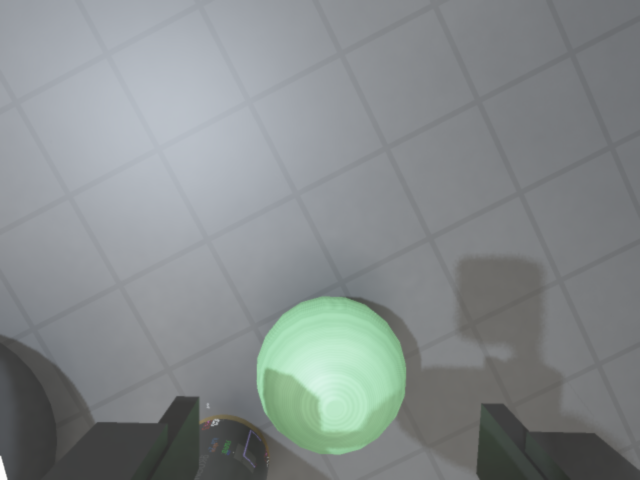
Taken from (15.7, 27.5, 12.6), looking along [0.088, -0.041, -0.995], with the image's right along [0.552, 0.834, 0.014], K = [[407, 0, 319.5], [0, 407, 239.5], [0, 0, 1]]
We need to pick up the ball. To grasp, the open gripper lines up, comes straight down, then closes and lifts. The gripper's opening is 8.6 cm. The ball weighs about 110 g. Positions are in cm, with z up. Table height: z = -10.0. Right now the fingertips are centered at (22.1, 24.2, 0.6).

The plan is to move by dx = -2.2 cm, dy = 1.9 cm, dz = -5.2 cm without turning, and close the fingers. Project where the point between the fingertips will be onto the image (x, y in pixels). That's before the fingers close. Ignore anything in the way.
(340, 300)

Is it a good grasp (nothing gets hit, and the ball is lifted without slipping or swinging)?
No.

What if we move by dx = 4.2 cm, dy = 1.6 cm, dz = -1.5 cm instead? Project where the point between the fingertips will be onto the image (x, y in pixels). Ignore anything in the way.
(439, 477)

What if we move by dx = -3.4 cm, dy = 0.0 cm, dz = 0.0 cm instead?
(276, 344)

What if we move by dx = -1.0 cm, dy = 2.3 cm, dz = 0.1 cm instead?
(384, 368)

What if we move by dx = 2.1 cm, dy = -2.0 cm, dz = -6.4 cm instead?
(320, 413)

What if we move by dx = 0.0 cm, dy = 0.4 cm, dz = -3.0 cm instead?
(344, 382)
